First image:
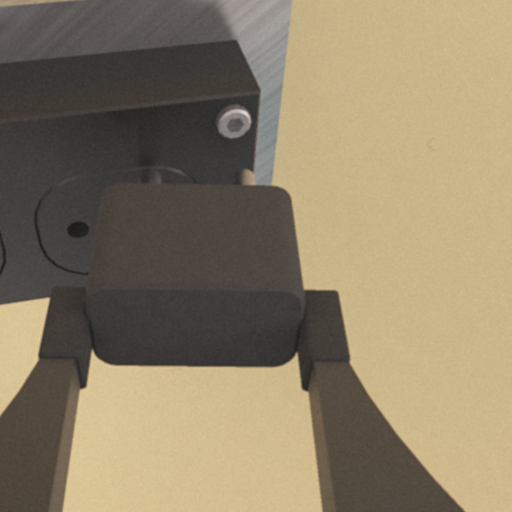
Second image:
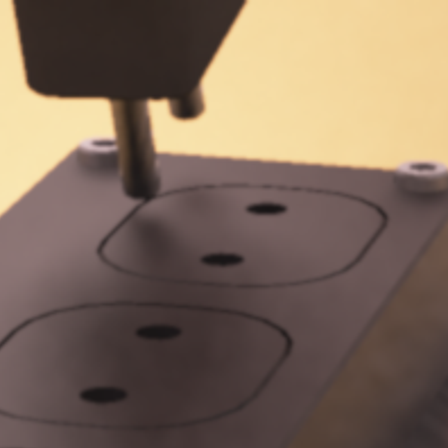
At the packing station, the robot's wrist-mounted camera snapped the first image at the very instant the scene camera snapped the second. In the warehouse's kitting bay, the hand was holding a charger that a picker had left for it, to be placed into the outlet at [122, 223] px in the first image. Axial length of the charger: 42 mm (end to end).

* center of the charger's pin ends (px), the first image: (196, 176)
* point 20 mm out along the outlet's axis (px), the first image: (136, 291)
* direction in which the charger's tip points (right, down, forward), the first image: [0.00, -0.73, 0.68]
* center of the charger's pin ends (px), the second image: (166, 153)
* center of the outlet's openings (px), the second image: (244, 233)
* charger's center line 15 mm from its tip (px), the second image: (148, 35)
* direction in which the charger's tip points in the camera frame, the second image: [0.07, 0.82, 0.56]
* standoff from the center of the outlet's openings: 4 mm
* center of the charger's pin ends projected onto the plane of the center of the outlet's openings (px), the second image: (166, 184)
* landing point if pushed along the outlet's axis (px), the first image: (193, 164)

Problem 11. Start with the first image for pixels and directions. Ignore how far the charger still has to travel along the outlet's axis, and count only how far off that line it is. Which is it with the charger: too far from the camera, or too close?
Too close to the camera, 11 mm.

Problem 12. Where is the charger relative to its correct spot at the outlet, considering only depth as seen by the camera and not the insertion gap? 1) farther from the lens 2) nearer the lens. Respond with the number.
2

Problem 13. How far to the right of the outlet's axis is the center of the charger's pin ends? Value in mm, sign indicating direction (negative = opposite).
18

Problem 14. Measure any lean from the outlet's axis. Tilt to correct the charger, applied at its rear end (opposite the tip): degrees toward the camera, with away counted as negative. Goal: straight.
-5.2°

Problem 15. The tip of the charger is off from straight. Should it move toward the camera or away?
toward

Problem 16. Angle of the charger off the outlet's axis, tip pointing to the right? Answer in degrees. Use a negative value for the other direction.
11.7

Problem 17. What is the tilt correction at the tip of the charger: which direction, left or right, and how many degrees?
Left, 11.7°
